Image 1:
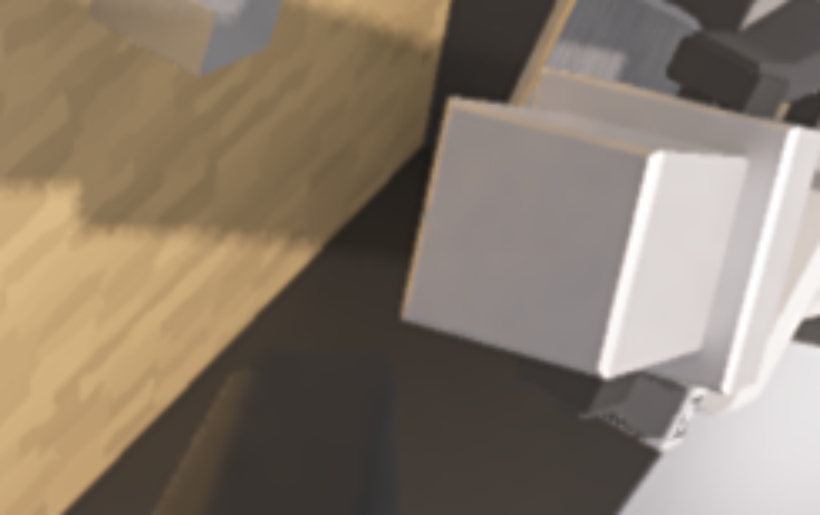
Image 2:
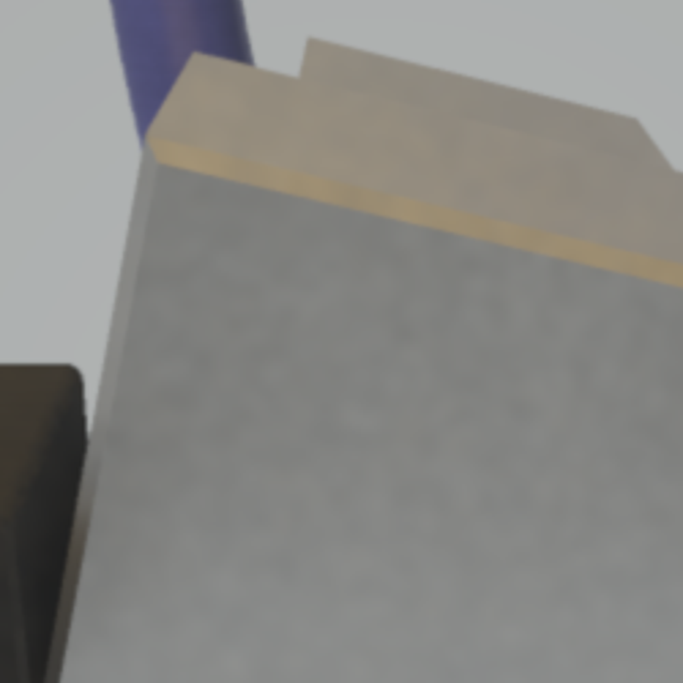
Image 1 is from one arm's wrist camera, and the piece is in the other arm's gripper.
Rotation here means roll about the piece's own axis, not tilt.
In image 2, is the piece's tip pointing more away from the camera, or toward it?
Away
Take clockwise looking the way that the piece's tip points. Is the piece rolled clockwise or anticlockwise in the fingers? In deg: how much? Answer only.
Clockwise, 13.7 degrees
